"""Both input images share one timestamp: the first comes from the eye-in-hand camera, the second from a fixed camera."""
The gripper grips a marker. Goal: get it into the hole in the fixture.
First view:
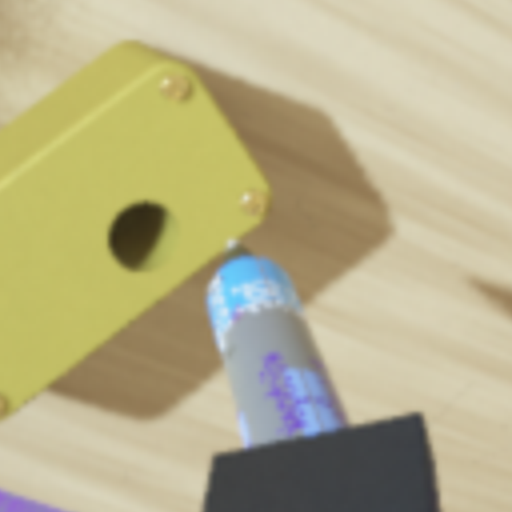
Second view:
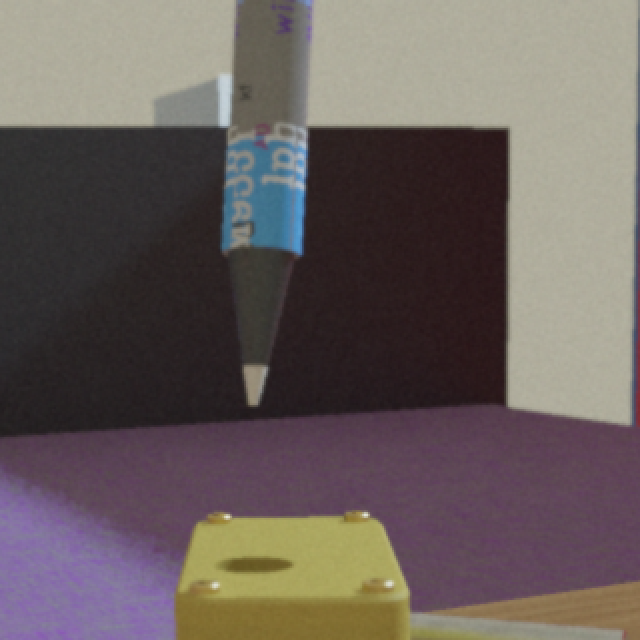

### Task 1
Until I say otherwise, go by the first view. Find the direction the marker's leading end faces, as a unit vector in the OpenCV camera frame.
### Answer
[-0.20, -0.29, 0.94]
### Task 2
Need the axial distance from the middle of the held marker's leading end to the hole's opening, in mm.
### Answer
31.7
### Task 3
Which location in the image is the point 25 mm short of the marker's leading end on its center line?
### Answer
[249, 292]
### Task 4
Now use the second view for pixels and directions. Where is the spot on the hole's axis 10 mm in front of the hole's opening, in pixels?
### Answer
[252, 513]
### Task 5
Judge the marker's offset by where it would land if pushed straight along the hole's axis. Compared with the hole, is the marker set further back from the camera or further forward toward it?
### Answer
Further forward
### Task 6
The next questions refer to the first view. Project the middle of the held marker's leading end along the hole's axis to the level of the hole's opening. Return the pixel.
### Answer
[185, 201]
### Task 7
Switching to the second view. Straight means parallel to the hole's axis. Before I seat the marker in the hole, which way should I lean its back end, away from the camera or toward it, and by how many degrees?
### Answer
Toward the camera, by 11 degrees.
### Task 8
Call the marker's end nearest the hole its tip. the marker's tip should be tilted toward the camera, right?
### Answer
no
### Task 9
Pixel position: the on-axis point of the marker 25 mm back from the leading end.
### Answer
[260, 266]
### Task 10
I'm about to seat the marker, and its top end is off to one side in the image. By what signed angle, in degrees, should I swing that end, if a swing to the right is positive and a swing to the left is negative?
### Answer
-4°
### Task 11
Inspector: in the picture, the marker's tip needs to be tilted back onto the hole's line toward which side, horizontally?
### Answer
Right
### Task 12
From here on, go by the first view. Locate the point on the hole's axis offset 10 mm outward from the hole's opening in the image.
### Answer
[156, 250]
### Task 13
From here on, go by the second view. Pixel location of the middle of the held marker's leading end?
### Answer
[253, 404]
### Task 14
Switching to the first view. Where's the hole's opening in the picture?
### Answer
[144, 237]
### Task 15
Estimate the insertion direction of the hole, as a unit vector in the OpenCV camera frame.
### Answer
[-0.39, -0.23, 0.89]
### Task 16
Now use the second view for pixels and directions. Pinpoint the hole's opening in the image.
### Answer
[253, 565]
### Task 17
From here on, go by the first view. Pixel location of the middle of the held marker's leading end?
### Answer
[232, 243]
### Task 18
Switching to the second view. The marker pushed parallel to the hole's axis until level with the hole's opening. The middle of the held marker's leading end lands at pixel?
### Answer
[256, 577]
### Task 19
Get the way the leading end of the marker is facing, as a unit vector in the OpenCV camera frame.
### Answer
[-0.06, 1.00, -0.04]
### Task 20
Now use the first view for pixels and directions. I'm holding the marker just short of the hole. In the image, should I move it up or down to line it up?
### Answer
down
